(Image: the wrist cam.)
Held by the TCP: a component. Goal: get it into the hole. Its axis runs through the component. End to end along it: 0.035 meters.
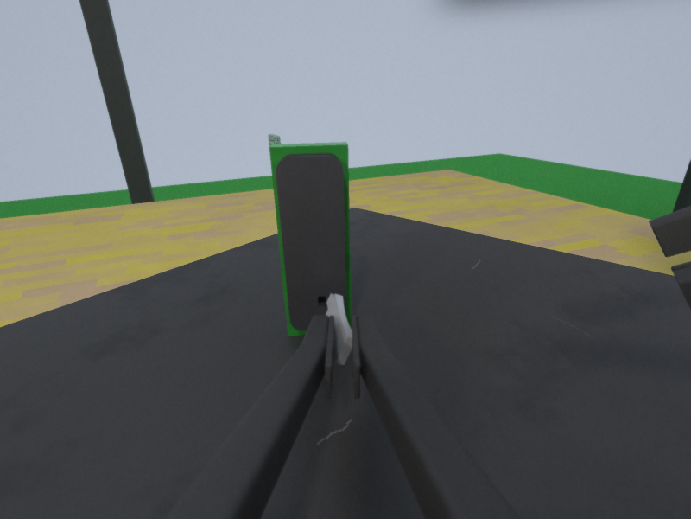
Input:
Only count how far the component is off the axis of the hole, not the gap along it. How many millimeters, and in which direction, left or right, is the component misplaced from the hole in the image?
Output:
4.1 mm, right
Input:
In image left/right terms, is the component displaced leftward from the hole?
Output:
No
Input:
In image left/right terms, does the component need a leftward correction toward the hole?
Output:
Yes
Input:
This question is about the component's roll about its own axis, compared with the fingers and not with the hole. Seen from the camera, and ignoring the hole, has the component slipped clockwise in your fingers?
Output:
Yes
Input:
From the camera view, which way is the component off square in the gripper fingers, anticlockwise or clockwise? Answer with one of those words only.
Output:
clockwise
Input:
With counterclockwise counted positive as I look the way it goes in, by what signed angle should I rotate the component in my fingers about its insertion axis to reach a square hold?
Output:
23°
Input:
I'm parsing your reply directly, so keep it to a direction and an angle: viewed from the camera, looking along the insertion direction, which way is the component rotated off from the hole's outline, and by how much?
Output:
clockwise 25°
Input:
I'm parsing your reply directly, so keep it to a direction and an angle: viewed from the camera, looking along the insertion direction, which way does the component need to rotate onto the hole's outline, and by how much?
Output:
counterclockwise 25°
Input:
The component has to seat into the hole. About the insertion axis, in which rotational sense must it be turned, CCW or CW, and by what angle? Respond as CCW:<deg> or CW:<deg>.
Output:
CCW:25
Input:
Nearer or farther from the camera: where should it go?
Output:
farther
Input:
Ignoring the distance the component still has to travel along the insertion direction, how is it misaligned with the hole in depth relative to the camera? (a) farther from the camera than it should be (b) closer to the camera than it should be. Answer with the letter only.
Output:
b
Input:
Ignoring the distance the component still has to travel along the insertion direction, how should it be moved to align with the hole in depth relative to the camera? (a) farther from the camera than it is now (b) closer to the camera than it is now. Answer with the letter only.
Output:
a
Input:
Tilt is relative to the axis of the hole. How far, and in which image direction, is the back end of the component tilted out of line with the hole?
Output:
6° to the right
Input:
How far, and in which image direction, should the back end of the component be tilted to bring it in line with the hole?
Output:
6° to the left
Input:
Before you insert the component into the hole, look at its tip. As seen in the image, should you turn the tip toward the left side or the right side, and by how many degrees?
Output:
The right side, 6 degrees
